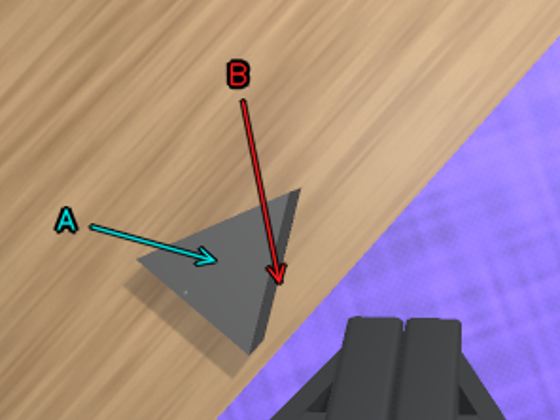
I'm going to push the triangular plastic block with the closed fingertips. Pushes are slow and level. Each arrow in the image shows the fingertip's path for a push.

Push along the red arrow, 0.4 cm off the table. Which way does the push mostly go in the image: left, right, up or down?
down

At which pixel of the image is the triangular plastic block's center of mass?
(233, 263)

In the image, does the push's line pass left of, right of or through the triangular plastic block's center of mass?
Right of it

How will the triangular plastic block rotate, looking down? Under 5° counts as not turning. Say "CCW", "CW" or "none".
CW
